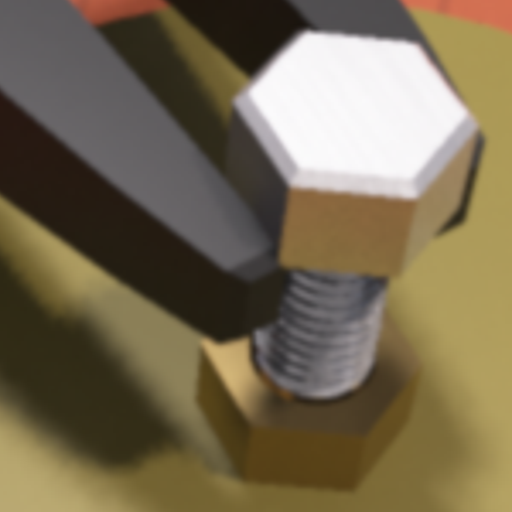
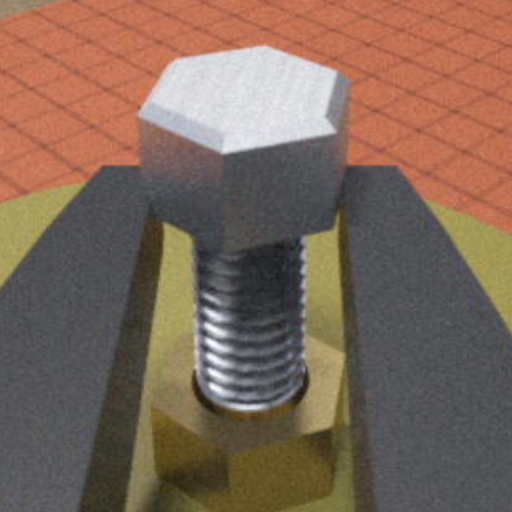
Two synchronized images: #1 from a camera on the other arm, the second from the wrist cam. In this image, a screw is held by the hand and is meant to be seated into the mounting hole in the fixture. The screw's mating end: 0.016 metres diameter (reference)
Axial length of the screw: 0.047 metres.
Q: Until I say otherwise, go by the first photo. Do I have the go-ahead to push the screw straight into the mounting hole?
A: Yes. It's lined up and straight, so push it straight in.
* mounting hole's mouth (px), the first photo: (312, 352)
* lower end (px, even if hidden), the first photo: (314, 353)
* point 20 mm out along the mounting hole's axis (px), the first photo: (329, 255)
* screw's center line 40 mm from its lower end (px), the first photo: (350, 146)
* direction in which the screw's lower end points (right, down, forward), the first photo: [-0.12, 0.63, 0.77]
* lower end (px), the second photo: (250, 376)
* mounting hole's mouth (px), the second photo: (250, 378)
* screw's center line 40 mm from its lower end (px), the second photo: (247, 136)
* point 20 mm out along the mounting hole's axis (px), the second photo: (248, 265)
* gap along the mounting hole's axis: 0.2 mm
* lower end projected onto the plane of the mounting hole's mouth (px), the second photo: (250, 377)
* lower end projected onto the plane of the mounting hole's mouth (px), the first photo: (313, 354)
